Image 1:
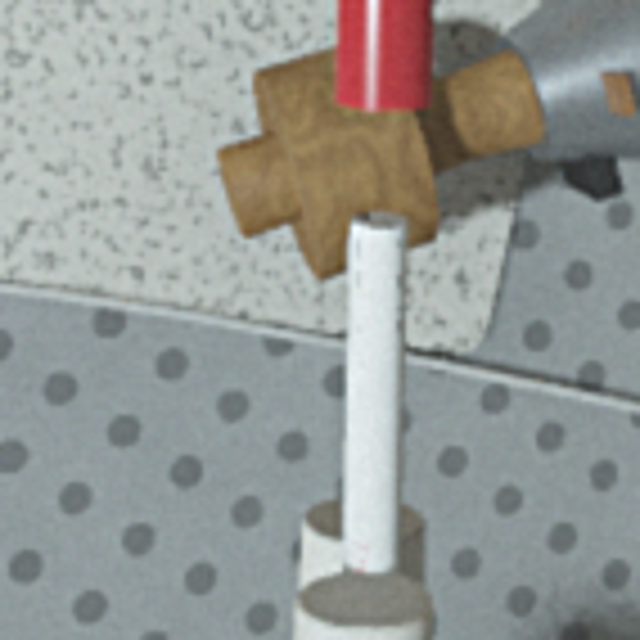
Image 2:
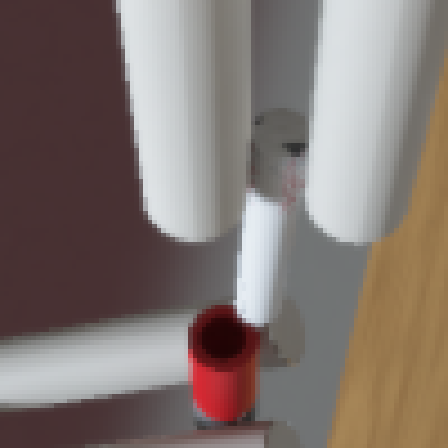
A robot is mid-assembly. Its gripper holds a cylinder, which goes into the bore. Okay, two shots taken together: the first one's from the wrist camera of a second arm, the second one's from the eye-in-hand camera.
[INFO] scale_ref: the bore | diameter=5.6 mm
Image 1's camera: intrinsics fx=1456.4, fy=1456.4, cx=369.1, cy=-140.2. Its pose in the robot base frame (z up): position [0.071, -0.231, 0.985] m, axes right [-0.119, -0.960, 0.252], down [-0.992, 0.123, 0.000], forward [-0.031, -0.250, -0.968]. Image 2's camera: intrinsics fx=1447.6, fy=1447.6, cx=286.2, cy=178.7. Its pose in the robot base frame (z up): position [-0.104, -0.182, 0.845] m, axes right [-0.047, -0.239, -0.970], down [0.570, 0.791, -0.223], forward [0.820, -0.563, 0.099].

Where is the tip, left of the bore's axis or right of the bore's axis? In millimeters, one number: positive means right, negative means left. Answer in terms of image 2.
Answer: 4.1

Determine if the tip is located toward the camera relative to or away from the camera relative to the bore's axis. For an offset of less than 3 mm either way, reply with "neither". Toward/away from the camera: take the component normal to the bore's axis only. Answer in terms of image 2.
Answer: neither
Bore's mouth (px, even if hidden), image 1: (383, 101)
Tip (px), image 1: (379, 220)
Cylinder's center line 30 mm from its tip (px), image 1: (372, 551)
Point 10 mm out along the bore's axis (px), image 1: (381, 218)
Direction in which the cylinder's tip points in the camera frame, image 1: [0.02, -1.00, -0.05]
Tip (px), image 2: (259, 302)
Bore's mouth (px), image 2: (223, 337)
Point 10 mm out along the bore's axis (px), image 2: (222, 306)
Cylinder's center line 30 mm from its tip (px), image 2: (275, 181)
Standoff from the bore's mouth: 11.3 mm
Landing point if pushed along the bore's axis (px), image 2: (258, 338)
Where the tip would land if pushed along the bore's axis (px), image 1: (382, 93)
